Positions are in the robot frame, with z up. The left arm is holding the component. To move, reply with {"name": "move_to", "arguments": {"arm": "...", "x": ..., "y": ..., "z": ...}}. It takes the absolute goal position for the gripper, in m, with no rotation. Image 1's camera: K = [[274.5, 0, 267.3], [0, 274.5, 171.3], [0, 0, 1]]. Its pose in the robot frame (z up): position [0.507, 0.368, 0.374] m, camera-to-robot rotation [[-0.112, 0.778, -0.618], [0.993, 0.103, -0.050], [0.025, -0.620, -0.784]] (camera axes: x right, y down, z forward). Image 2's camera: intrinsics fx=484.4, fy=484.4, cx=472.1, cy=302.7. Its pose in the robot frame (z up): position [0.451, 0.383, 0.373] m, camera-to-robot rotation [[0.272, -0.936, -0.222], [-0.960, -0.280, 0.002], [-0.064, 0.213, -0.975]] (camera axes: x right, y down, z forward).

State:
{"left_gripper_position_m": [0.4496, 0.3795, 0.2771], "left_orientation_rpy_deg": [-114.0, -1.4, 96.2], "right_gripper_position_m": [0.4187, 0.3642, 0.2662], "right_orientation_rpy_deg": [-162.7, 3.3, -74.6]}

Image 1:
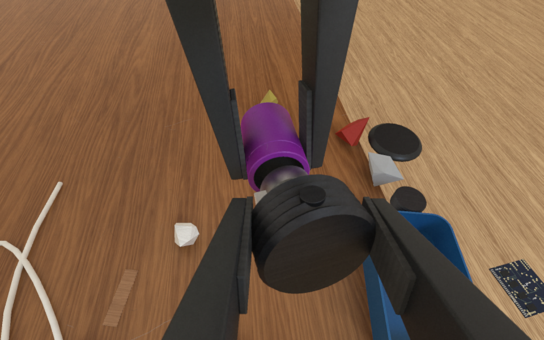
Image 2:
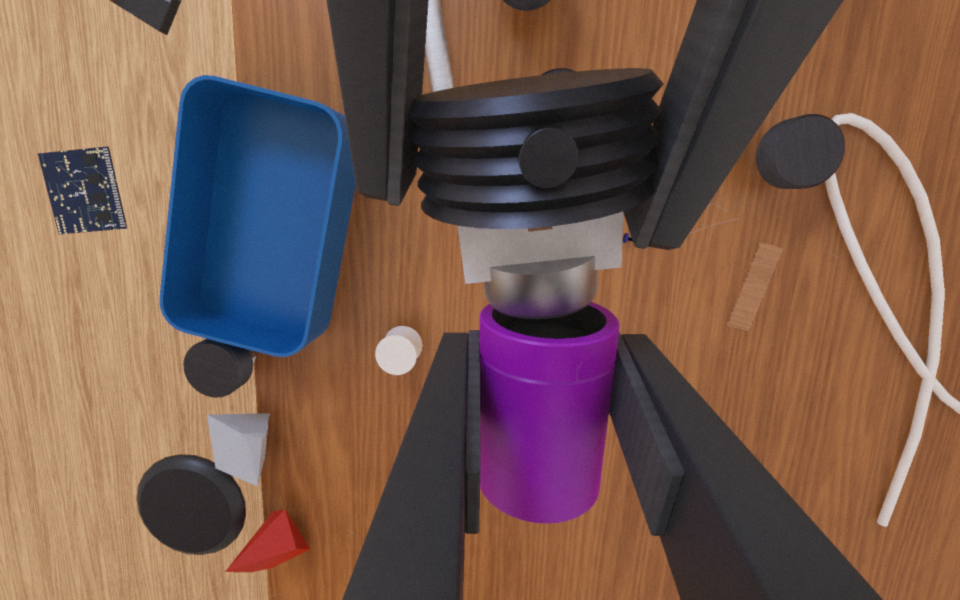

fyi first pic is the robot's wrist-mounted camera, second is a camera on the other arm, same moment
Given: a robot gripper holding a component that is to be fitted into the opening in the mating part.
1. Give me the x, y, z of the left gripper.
[0.4496, 0.3795, 0.2771]
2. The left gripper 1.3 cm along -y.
{"name": "move_to", "arguments": {"arm": "left", "x": 0.4496, "y": 0.3665, "z": 0.2771}}
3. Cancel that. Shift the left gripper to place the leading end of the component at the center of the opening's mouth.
{"name": "move_to", "arguments": {"arm": "left", "x": 0.4457, "y": 0.3767, "z": 0.2787}}
